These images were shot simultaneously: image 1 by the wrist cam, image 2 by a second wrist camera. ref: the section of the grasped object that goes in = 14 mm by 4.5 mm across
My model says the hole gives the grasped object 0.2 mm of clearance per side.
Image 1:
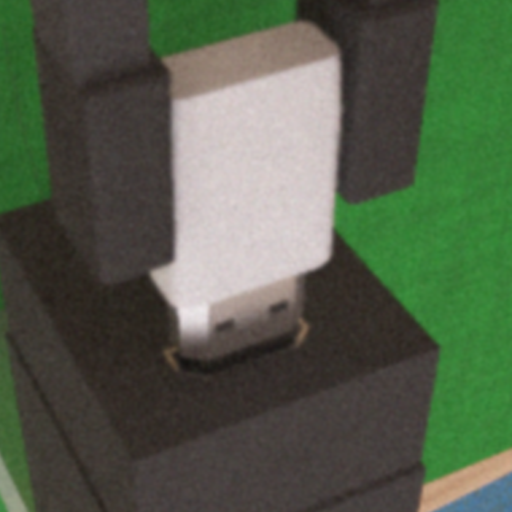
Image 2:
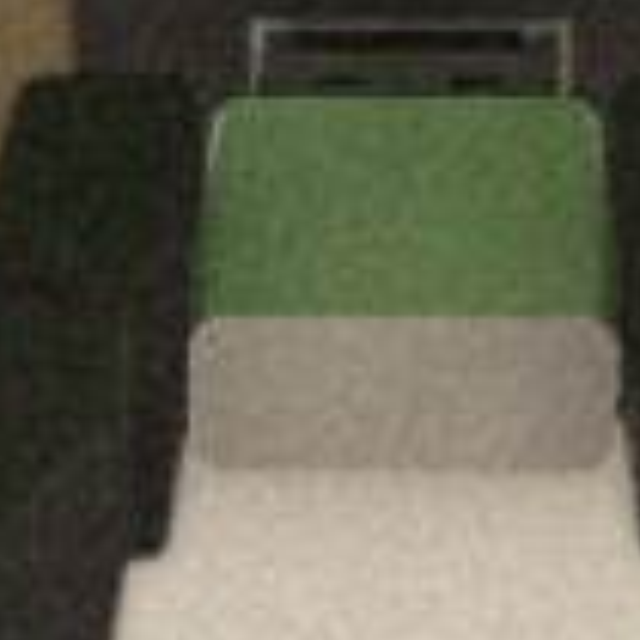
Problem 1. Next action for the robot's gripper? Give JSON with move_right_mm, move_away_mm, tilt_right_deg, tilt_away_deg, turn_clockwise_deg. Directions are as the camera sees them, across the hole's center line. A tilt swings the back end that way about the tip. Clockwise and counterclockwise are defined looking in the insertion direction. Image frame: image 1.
{"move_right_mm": 0.0, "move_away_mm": 0.2, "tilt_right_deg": 0, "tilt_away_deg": 0, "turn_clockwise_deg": 0}
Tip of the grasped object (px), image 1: (240, 333)
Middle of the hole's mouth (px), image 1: (241, 345)
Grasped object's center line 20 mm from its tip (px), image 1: (241, 177)
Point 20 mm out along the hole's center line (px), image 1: (242, 193)
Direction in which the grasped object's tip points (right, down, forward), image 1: [0.02, 0.72, 0.70]
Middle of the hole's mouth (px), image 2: (410, 77)
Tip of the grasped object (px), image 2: (408, 94)
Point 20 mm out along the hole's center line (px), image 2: (410, 241)
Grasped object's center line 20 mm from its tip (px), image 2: (405, 263)
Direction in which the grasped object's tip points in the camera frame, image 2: [0.00, -0.35, 0.94]
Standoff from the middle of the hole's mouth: 2.0 mm
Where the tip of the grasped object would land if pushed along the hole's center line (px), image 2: (408, 79)
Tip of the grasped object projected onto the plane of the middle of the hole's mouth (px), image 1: (240, 347)
